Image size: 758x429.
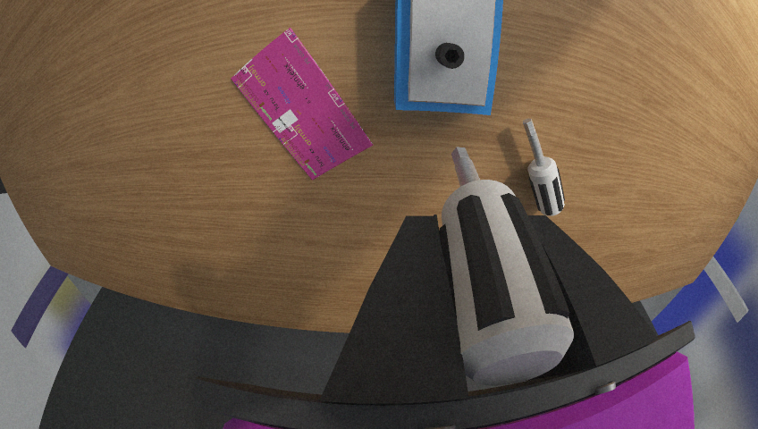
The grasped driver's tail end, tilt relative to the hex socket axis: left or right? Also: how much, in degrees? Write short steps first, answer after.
Leading end at [459, 153]
50 mm back along its center line: [488, 240]
If it were straight, that would be at [504, 241]
The difference has a component of 16.2 px left
At about 3.55 px/mm, that's 16.2 / 3.55 = 4.6 mm
Its tail end leans asin(4.6 / 50) = 5° that way, so its leading end points right
Final answer: 5° left
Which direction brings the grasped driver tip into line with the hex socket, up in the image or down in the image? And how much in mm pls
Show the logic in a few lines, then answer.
Leading end at [459, 153], hex socket at [452, 56]
Gap along the axis ≈ 35.0 mm
Pushed straight in, it lands at [442, 124]
Its miss has a component of 69.3 px down in the image
Scale that way ≈ 1.96 px/mm
Offset = 69.3 / 1.96 = 35.4 mm
Final answer: 35.4 mm up
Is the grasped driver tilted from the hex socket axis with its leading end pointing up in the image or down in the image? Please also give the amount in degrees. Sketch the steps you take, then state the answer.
Leading end at [459, 153]
50 mm back along its center line: [488, 240]
If it were straight, that would be at [504, 241]
The difference has a component of 0.4 px up in the image
At about 3.12 px/mm, that's 0.4 / 3.12 = 0.1 mm
Its tail end leans asin(0.1 / 50) = 0° that way
Final answer: 0°
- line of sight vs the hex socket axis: 15°
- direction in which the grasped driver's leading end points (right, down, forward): [0.09, -0.60, 0.79]
